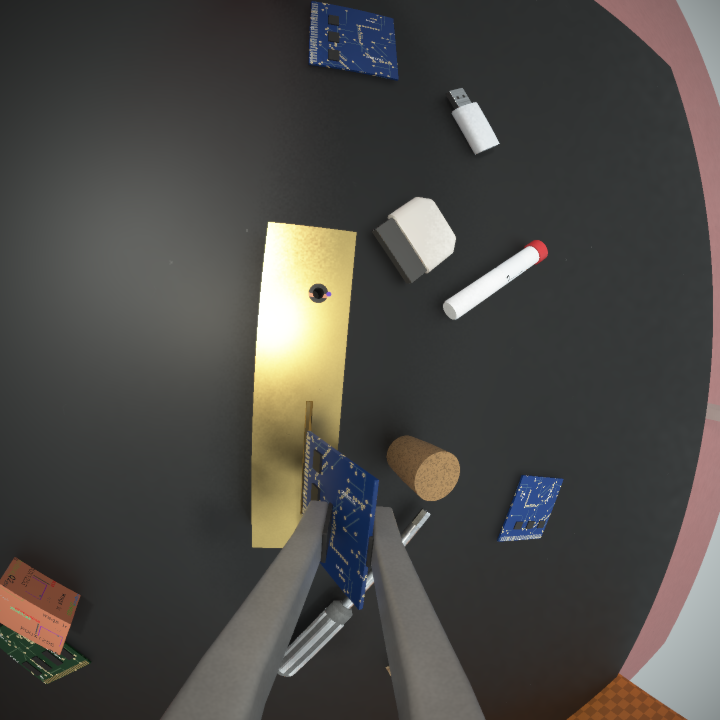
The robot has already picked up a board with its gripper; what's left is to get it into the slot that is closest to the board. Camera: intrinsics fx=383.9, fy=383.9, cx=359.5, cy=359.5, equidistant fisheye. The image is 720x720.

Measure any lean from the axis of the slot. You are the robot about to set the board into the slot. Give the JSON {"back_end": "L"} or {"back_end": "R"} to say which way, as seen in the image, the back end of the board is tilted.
{"back_end": "R"}

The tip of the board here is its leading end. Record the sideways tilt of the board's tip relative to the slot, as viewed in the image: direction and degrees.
Left, 16°

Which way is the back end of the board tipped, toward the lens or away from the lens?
Away from the lens

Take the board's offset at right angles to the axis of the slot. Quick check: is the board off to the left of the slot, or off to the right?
It's off to the left.

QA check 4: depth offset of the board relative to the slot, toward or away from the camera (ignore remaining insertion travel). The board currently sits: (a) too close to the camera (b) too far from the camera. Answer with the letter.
b
